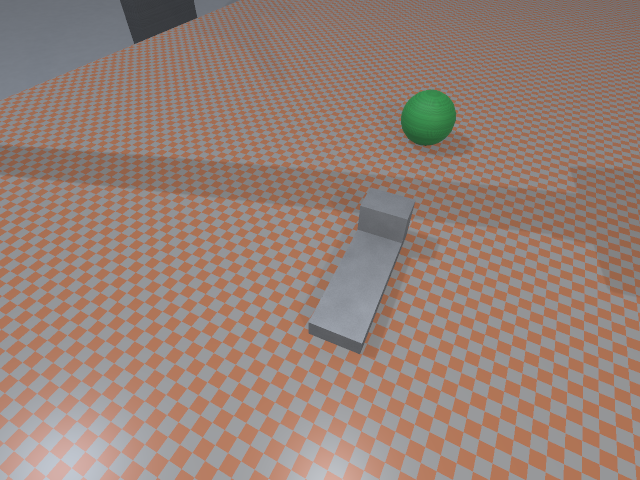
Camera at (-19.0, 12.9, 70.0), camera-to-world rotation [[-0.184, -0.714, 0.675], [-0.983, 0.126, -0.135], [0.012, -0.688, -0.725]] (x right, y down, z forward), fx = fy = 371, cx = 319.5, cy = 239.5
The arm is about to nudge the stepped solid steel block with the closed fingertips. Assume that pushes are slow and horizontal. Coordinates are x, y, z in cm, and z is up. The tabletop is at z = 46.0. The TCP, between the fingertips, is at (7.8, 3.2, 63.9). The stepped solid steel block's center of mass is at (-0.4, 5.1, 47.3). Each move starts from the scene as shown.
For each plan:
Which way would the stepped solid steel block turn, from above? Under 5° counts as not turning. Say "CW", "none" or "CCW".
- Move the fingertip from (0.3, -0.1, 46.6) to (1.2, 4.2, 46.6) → CCW
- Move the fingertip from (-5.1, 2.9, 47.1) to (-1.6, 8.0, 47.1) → CW
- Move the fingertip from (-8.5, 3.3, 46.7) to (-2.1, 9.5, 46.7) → CW
